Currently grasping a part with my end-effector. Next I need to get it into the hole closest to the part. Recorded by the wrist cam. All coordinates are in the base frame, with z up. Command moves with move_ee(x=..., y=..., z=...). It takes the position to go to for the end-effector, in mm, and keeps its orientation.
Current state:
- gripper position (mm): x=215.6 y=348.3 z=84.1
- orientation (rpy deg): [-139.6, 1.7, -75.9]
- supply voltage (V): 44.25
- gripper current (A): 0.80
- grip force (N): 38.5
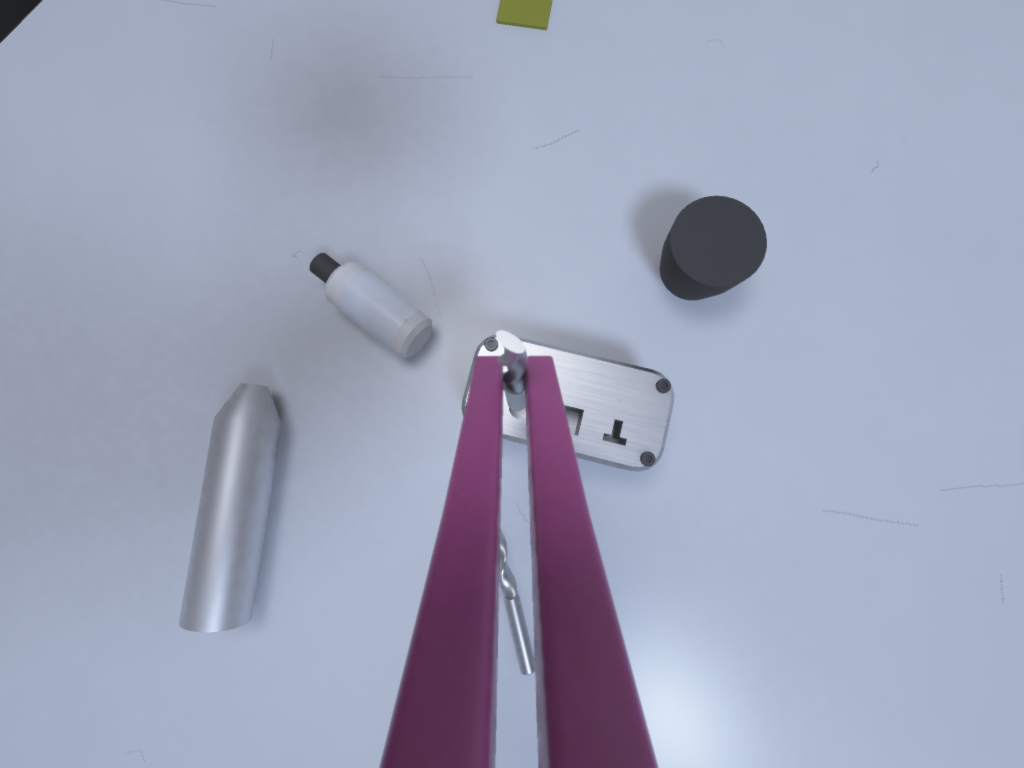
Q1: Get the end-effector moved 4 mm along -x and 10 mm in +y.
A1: move_ee(x=211.6, y=358.3, z=84.1)
